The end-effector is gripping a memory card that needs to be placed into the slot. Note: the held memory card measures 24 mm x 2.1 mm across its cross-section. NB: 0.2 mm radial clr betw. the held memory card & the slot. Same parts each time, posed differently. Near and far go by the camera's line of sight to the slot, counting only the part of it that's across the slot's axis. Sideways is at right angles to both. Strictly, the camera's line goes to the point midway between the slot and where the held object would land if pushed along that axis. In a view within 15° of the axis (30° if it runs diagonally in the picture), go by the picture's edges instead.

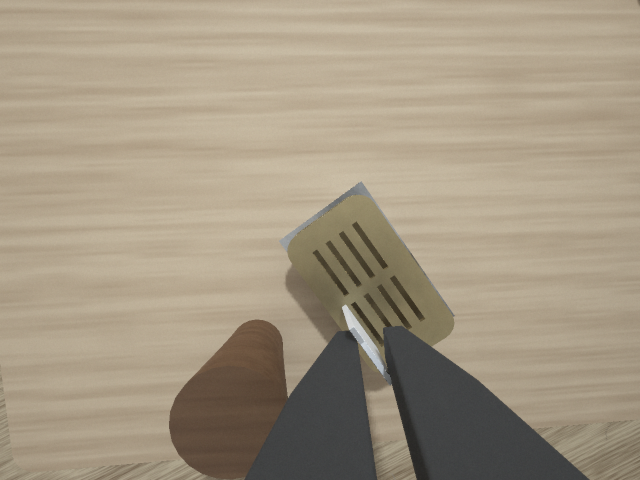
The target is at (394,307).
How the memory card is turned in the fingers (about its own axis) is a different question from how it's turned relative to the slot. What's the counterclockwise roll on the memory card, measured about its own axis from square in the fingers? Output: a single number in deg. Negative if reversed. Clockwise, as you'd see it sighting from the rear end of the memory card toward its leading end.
30
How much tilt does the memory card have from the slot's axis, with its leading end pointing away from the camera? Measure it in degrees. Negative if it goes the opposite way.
6
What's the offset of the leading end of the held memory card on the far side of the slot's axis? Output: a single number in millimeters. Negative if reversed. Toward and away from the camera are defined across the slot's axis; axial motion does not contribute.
2.9
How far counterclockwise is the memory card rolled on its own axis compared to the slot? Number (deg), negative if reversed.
0
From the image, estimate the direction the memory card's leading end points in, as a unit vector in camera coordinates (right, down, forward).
[0.00, -0.02, 1.00]

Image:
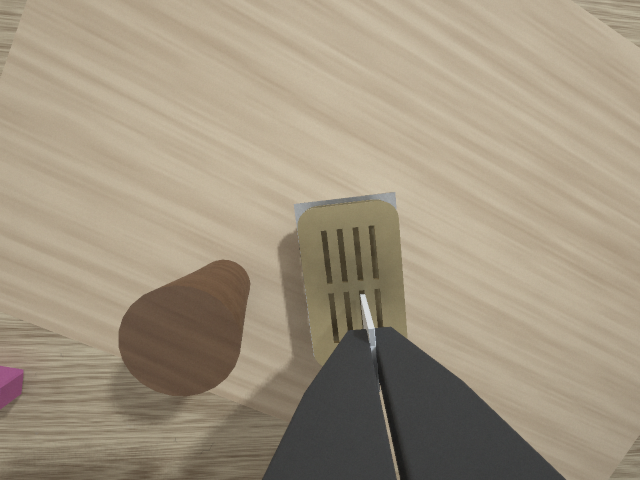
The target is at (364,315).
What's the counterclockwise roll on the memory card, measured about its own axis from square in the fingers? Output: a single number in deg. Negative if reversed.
0
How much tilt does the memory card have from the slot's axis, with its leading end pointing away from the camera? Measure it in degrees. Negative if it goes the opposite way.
0
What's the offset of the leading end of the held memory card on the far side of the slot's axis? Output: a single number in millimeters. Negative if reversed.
0.0
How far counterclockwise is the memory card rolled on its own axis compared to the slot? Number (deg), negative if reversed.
0
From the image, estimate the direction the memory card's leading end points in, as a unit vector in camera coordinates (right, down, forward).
[0.04, -0.18, 0.98]
